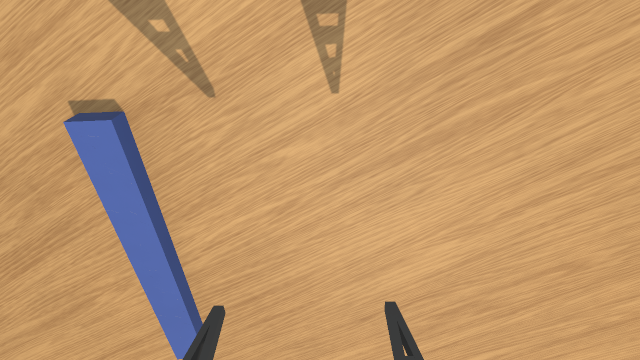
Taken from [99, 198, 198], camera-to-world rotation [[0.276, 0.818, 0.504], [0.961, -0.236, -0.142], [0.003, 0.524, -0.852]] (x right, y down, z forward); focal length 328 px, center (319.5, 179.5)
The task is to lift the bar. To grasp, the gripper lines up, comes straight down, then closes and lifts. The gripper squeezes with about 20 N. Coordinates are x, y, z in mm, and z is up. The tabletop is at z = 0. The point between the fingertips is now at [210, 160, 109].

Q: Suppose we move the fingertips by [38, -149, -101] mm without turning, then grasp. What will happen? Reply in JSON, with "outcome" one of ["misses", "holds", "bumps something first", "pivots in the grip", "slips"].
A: {"outcome": "holds"}

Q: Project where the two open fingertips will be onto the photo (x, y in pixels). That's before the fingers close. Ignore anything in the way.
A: [105, 264] and [187, 262]

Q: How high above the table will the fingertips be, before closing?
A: 8 mm

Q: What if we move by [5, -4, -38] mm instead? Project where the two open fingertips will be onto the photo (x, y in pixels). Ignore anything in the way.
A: [238, 253] and [365, 250]

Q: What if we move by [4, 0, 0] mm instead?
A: [228, 315] and [386, 311]

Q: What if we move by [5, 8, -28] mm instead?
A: [256, 264] and [392, 260]

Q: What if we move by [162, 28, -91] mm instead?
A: [355, 328] and [430, 326]
